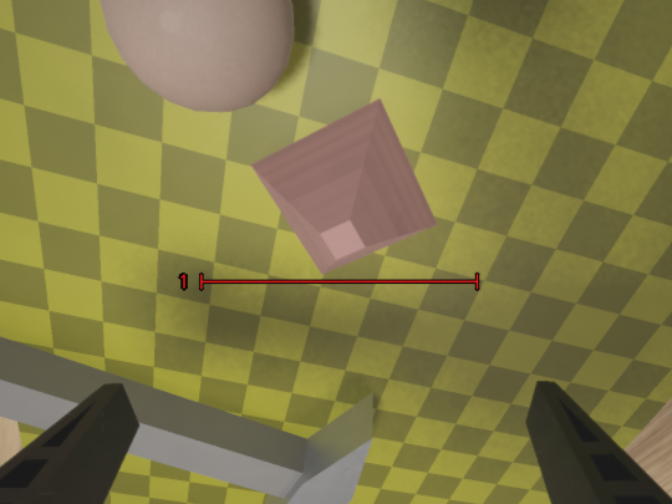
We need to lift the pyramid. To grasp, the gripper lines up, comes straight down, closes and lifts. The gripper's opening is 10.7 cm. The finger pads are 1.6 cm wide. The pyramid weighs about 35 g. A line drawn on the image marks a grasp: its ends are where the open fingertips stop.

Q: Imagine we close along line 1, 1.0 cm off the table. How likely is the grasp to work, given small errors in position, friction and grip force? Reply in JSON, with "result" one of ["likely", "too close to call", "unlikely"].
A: {"result": "unlikely"}
